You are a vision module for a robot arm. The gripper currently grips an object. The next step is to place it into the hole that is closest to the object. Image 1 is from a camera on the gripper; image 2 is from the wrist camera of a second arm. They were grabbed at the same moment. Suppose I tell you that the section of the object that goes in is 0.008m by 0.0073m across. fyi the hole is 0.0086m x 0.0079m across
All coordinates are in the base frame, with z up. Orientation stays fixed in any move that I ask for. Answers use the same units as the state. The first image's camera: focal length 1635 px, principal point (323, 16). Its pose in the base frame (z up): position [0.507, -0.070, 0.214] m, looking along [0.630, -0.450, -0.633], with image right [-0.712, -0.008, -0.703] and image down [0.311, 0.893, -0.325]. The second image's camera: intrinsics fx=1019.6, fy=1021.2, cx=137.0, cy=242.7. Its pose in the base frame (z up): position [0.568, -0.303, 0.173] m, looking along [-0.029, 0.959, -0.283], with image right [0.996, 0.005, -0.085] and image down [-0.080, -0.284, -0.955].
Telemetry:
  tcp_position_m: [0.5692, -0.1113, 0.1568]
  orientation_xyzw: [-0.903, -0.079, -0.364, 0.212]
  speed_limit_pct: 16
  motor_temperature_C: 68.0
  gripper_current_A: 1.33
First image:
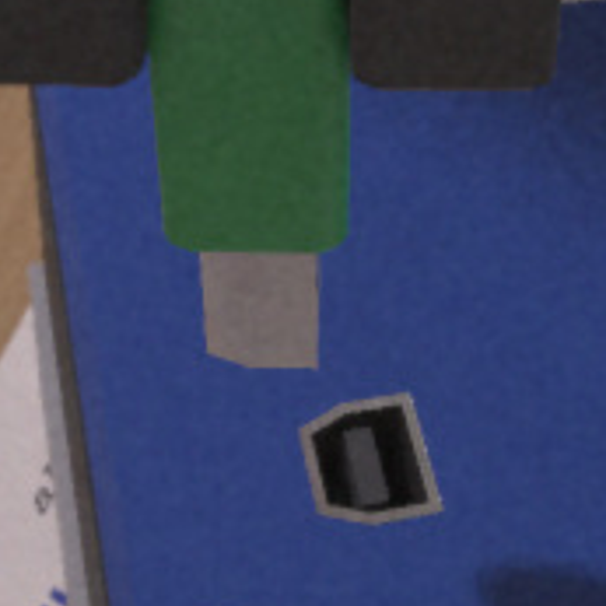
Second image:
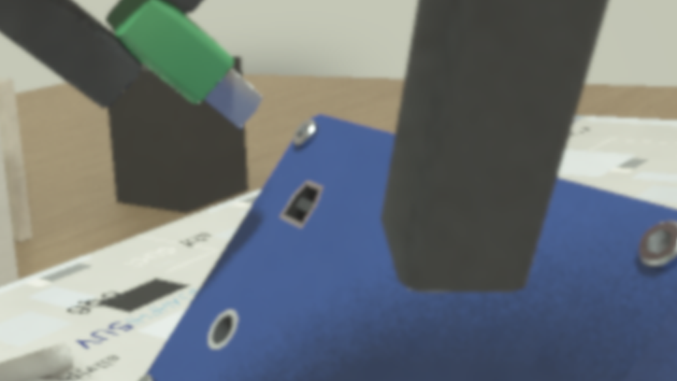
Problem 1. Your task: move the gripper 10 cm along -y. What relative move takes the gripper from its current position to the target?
[0.0000, -0.1000, 0.0000]
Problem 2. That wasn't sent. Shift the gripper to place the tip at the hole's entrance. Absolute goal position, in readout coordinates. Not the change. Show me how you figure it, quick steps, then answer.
Now at [0.5692, -0.1113, 0.1568]
Move by [0.0111, 0.0043, -0.0219]
x: 0.5692 + 0.0111 = 0.5803
y: -0.1113 + 0.0043 = -0.1070
z: 0.1568 - 0.0219 = 0.1349
Answer: [0.5803, -0.1070, 0.1349]
